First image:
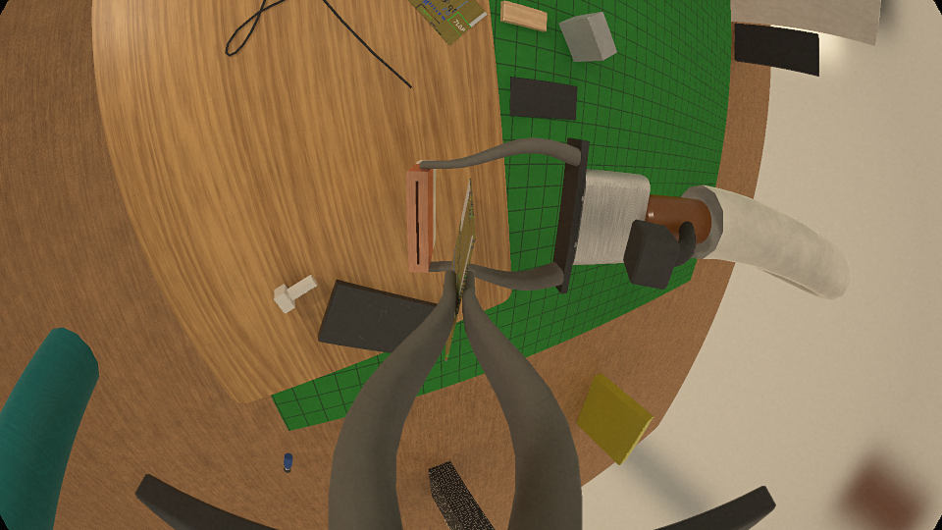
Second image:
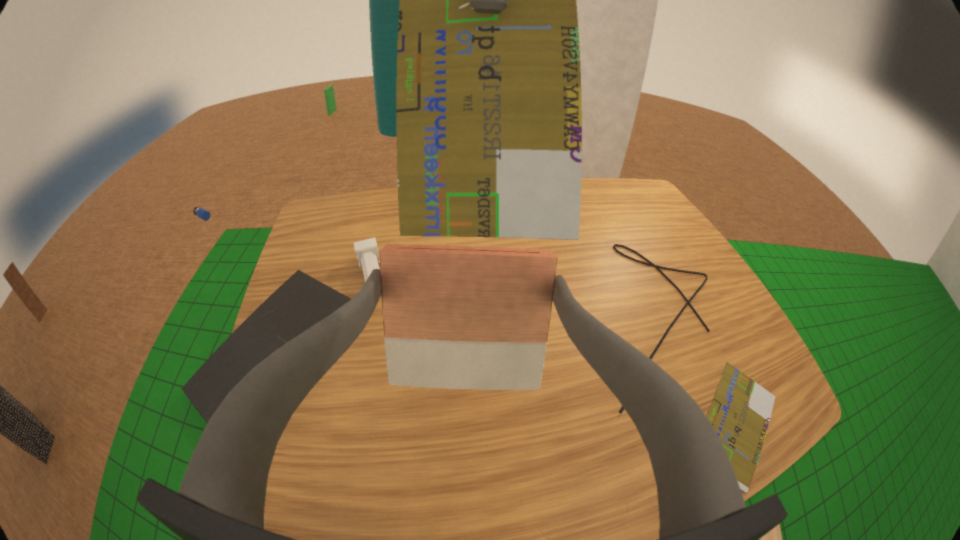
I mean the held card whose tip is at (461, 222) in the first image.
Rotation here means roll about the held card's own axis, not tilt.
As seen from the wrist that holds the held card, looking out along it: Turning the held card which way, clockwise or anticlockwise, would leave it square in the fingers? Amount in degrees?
Anticlockwise, 9 degrees

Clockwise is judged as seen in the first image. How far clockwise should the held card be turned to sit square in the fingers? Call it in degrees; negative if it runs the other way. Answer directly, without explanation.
-9

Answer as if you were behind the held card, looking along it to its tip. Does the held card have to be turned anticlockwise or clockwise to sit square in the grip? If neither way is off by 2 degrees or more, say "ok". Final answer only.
Anticlockwise

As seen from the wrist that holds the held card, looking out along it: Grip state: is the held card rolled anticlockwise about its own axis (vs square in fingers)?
No
